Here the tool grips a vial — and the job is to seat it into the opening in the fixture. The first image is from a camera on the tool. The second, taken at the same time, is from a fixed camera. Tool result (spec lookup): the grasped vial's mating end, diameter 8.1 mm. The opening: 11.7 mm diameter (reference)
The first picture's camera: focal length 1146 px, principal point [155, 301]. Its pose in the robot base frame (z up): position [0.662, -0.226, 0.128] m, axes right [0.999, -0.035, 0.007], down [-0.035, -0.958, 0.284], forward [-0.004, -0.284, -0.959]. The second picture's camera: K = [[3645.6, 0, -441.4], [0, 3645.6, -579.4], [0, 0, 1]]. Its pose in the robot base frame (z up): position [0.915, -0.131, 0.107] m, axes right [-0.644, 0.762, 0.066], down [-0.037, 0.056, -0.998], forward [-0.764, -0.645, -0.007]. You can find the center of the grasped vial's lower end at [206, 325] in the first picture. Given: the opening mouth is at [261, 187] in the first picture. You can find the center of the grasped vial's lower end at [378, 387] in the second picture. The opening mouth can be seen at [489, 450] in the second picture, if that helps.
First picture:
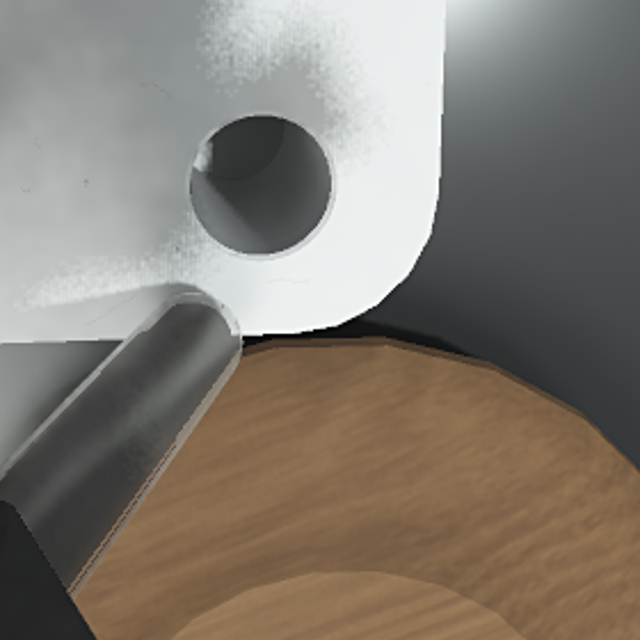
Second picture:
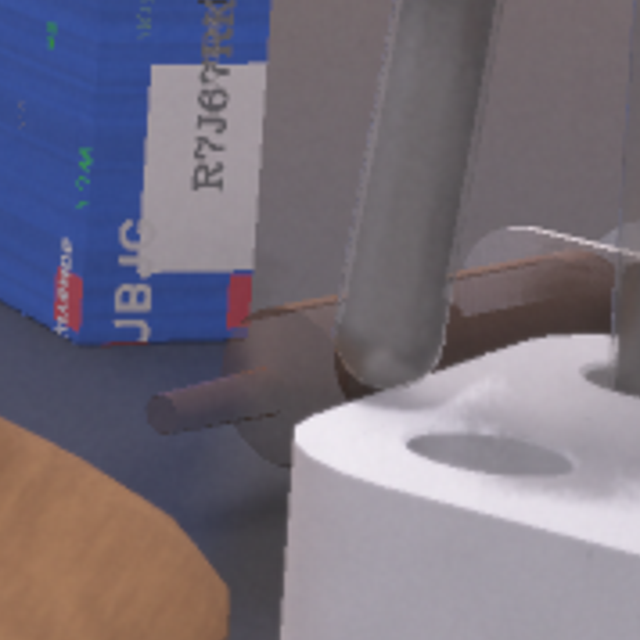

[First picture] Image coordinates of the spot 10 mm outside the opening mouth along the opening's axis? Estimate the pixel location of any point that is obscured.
[274, 213]

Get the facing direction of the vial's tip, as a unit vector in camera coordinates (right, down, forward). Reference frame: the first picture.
[0.32, -0.32, 0.89]

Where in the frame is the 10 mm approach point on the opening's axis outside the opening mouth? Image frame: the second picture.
[499, 311]

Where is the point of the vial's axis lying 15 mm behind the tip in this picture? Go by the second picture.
[414, 188]

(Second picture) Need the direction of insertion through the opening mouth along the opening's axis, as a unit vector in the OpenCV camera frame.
[-0.07, 1.00, 0.01]

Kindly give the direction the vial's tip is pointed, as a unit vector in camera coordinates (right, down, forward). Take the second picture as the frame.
[-0.24, 0.93, -0.27]

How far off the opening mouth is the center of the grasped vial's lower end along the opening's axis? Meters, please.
0.0011 m

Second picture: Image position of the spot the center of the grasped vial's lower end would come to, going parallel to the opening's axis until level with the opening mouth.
[377, 402]

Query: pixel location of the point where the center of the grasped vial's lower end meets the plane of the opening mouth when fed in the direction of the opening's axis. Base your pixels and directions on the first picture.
[205, 321]

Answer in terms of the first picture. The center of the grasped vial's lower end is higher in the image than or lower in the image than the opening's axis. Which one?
lower

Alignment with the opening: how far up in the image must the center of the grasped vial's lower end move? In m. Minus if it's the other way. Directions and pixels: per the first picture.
0.0115

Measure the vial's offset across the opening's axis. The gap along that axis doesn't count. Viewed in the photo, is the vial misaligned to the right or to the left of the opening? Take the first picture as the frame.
Left

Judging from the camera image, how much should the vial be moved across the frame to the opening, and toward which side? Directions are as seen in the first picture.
4.4 mm toward the right

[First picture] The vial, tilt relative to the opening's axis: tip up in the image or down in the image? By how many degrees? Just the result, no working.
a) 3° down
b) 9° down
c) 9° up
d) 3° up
d

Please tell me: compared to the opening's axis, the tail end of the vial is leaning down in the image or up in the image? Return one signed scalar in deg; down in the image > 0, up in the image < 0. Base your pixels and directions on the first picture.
3
